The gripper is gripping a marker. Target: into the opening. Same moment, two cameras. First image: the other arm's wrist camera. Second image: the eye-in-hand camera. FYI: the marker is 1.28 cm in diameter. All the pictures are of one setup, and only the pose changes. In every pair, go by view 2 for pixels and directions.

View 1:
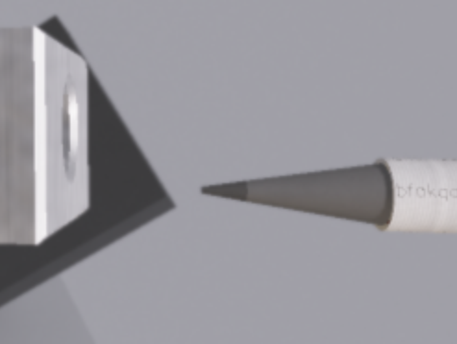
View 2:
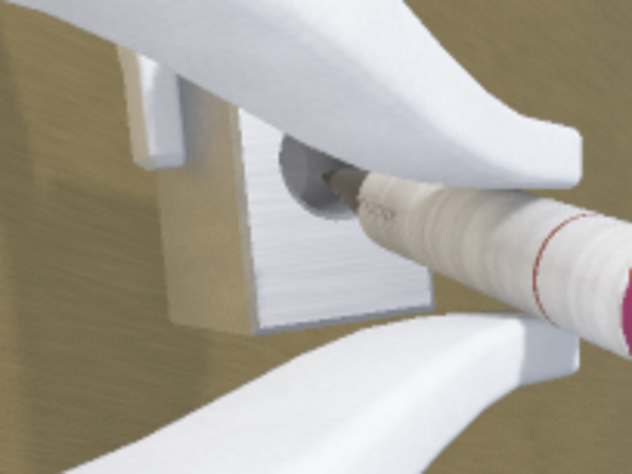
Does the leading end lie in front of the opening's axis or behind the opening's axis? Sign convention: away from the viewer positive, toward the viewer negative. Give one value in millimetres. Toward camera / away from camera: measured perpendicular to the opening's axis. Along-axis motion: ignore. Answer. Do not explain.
-11.2
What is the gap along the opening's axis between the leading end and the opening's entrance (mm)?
22.9 mm

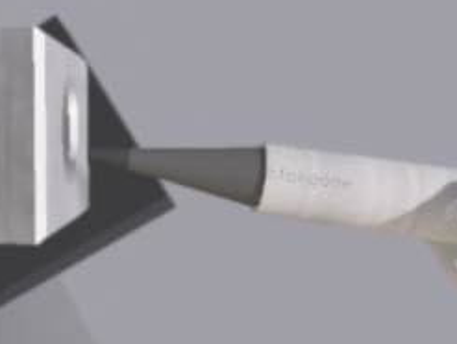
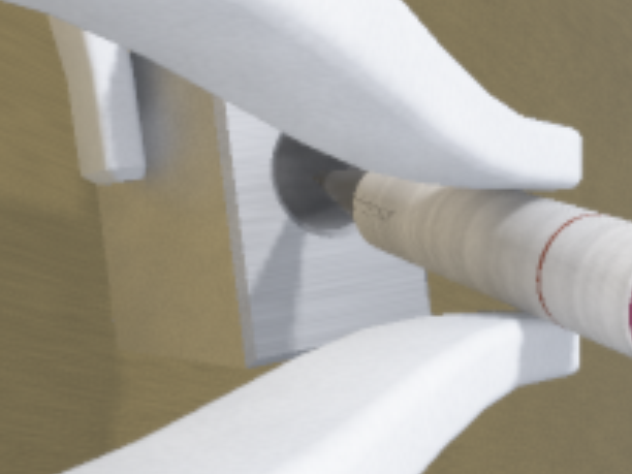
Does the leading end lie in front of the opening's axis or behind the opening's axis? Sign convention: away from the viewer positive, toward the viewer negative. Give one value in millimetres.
-4.3
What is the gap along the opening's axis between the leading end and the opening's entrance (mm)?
2.9 mm
